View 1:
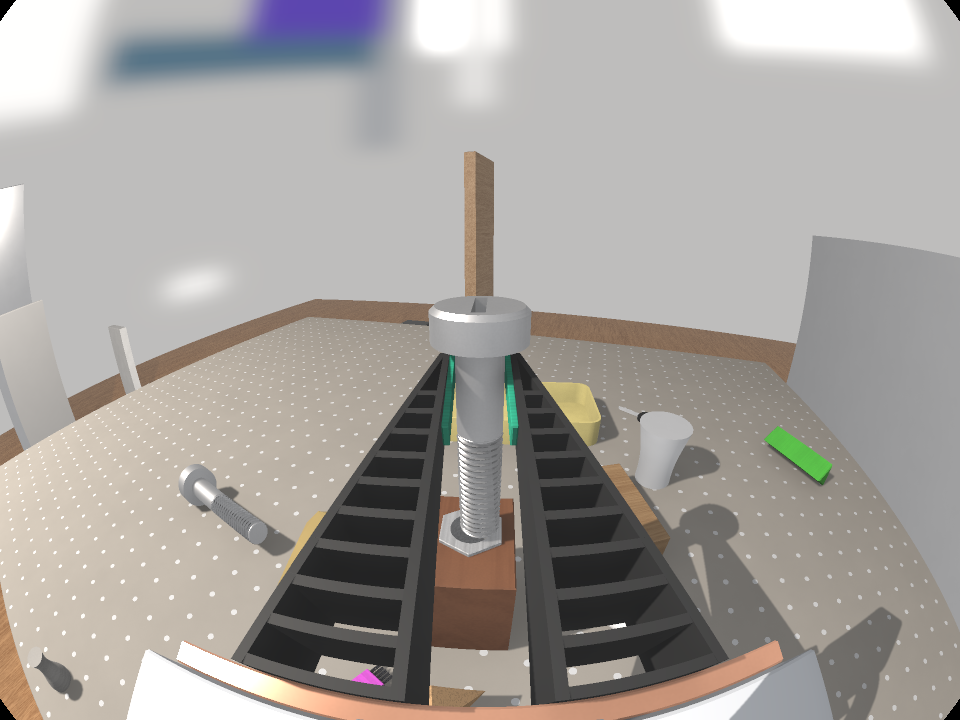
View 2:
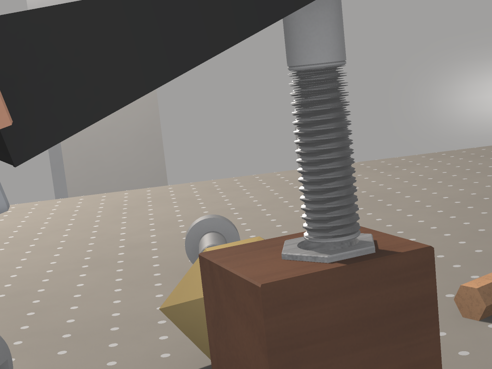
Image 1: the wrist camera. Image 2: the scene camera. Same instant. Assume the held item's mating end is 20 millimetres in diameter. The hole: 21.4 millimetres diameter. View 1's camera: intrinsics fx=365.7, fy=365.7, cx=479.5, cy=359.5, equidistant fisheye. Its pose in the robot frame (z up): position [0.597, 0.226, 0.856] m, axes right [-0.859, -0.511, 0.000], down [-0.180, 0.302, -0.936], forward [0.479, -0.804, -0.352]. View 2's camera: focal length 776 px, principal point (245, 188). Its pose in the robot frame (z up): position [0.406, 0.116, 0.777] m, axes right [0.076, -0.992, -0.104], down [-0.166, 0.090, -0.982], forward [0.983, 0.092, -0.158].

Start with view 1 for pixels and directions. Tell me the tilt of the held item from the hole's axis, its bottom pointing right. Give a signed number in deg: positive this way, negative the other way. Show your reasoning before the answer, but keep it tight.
Bottom at (479, 525)
50 mm back along its center line: (479, 446)
If it were straight, that would be at (479, 445)
The difference has a component of 0.1 px right
At about 2.31 px/mm, that's 0.1 / 2.31 = 0.0 mm
Its upper end leans asin(0.0 / 50) = 0° that way
Final answer: 0
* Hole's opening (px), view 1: (471, 528)
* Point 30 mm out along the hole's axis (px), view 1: (470, 485)
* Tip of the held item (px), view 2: (332, 236)
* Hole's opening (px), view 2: (327, 242)
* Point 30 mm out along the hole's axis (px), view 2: (320, 157)
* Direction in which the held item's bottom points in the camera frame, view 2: [0.11, 0.98, 0.16]
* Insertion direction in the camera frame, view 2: [0.10, 0.98, 0.16]
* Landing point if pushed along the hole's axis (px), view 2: (333, 245)
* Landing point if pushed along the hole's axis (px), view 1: (479, 529)
